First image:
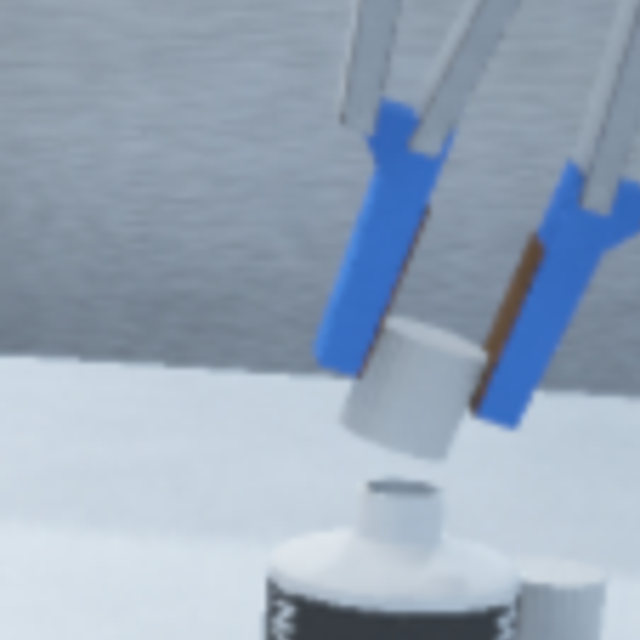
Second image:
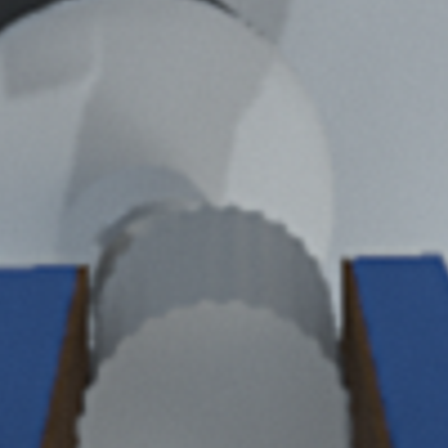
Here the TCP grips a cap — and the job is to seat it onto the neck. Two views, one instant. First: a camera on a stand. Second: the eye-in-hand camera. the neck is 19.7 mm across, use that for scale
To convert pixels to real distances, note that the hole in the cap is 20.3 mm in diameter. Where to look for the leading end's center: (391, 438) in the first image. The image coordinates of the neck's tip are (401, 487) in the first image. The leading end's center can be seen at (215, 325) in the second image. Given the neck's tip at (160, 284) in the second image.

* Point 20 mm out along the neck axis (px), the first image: (409, 401)
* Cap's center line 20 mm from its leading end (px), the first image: (425, 356)
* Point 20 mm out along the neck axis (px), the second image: (211, 364)
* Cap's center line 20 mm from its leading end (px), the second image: (215, 417)
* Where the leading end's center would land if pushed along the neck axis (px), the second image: (186, 283)
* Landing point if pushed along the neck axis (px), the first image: (387, 486)
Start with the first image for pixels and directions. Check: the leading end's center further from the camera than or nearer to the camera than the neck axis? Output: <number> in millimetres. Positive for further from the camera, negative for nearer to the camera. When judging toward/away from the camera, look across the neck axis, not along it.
0
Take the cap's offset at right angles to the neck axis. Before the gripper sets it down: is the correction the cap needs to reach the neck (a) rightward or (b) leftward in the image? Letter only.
a
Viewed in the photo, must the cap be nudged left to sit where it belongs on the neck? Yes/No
No
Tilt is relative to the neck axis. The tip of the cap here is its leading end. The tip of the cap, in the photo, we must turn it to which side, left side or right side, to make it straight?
right
